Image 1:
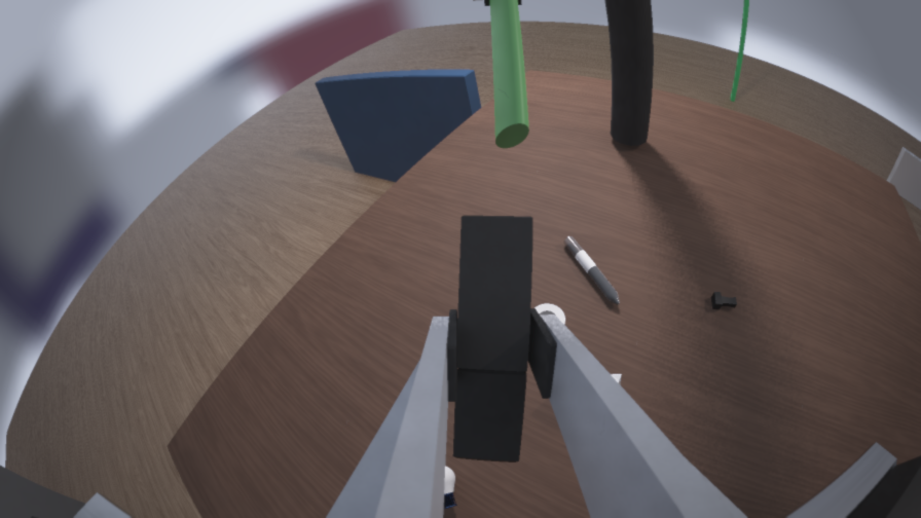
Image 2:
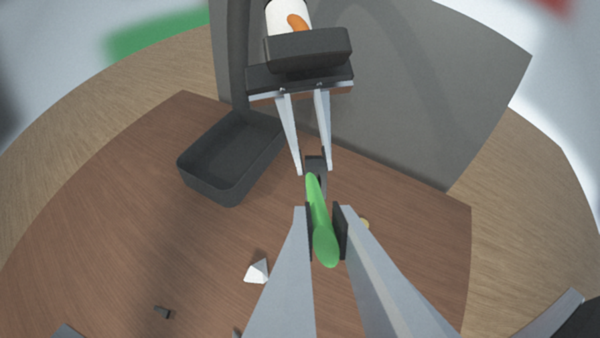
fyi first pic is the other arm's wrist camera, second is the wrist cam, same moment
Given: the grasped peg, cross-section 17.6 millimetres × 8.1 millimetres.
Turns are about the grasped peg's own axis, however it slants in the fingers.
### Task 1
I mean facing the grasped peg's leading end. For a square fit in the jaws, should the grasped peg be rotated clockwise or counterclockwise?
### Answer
counterclockwise
